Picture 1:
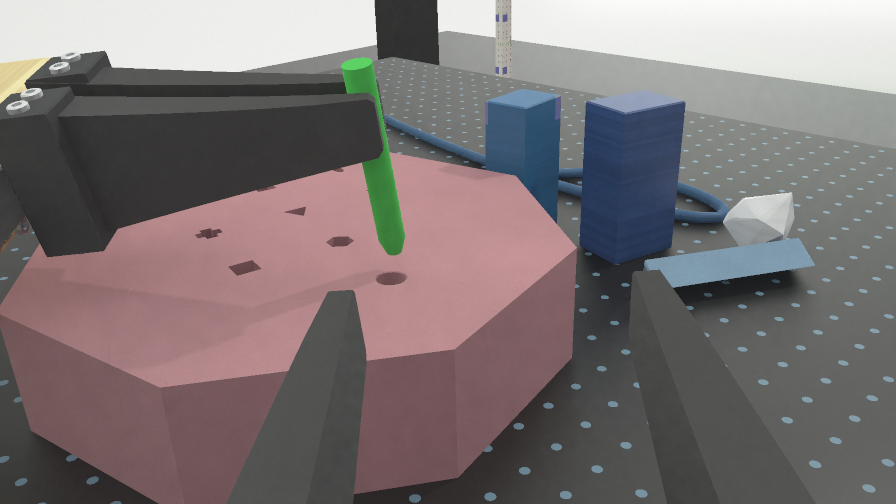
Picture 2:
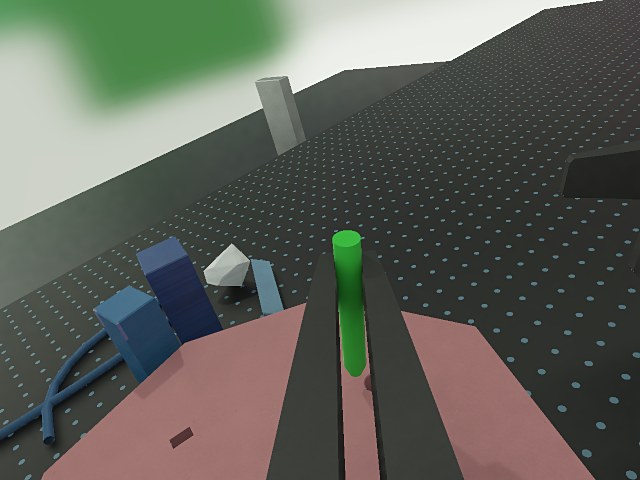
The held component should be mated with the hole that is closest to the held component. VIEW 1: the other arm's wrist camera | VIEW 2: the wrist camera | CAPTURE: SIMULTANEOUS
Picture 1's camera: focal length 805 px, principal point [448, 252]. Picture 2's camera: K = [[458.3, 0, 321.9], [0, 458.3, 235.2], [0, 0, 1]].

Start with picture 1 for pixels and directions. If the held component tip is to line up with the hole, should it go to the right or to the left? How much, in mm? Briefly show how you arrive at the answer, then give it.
Bottom at [394, 251], hole at [391, 277]
Gap along the axis ≈ 5.8 mm
Pushed straight in, it lands at [395, 268]
Its miss has a component of 4.9 px to the right
Scale that way ≈ 3.31 px/mm
Offset = 4.9 / 3.31 = 1.5 mm
Answer: Left, 1.5 mm
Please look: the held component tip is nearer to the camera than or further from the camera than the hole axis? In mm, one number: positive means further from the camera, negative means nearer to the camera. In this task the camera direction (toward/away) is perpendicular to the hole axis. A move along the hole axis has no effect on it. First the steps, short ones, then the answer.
Picture 1: bottom at [394, 251], hole at [391, 277]
Picture 2: bottom at [355, 371], hole at [376, 381]
Let g be the gap along the axis, d the offset away from picture 1's camera, and s the offset to the right in picture 1
s ≈ 1.5 mm
In picture 1 it looks 8.0 mm out along the axis: 0.9 g + 0.44 d = 8.0
In picture 2 it looks -6.3 mm across the axis (right is positive): -1.0 d + 0.03 s = -6.3
Solving: g = 5.8 mm, d = 6.3 mm
Answer: +6.3
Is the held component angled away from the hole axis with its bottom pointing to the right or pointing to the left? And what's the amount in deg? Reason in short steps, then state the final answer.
Bottom at [394, 251]
50 mm back along its center line: [363, 98]
If it were straight, that would be at [384, 87]
The difference has a component of 21.3 px to the left
At about 3.67 px/mm, that's 21.3 / 3.67 = 5.8 mm
Its back end leans asin(5.8 / 50) = 7° that way, so its bottom points to the right
Answer: Right, 7°
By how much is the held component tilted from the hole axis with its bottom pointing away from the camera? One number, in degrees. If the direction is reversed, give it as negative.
+9
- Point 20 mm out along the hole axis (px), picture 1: [387, 215]
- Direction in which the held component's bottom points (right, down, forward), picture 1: [0.13, 0.82, 0.56]
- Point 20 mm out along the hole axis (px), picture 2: [365, 341]
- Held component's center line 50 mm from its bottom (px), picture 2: [348, 265]
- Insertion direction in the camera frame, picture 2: [0.25, 0.84, 0.47]
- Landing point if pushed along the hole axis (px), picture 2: [358, 382]
